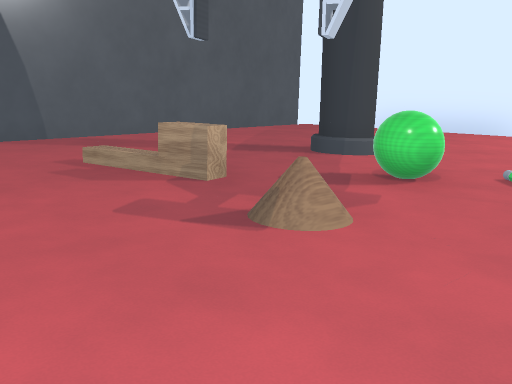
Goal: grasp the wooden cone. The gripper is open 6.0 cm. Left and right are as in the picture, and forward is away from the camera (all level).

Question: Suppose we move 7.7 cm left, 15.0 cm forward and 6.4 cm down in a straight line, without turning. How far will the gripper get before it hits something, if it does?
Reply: About 15.7 cm
